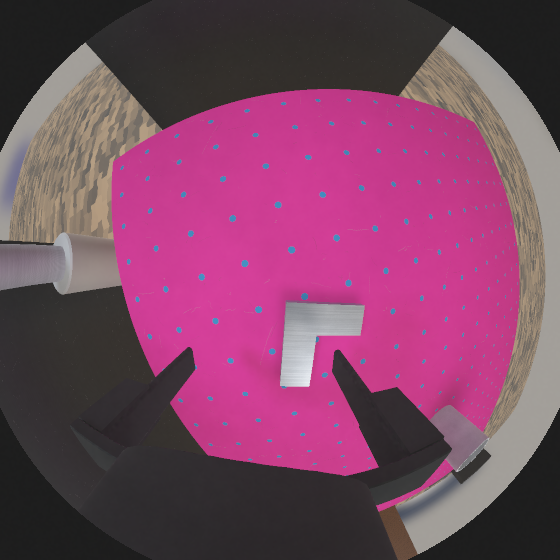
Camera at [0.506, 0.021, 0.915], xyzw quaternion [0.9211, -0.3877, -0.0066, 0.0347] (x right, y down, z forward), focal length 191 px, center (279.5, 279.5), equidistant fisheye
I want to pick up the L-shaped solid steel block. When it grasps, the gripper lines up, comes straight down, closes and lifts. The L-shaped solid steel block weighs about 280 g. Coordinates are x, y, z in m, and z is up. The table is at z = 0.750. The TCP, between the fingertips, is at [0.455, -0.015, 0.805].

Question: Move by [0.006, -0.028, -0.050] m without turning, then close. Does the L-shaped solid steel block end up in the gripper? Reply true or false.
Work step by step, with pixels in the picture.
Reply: Open fingertips: [241, 352] and [341, 350]
Their height above the table: 0.006 m
Way in: clear.
The fingers overlap it by 0.005 m from their tips.
Width at the pads: 0.029 m
Once gripped, the pads press on it about 5° from head-on.
Weight: about 280 g
Center of mass: [312, 337], 0.020 m horizontally from the middle of where it's gripped
The pads can hold that.
Answer: true

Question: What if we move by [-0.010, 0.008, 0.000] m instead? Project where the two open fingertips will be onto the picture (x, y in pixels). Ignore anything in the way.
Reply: [178, 358] and [313, 365]

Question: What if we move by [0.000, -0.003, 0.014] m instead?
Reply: [189, 372] and [342, 375]

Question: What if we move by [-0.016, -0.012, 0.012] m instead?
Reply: [188, 392] and [330, 396]

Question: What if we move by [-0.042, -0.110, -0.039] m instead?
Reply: [271, 428] and [355, 421]
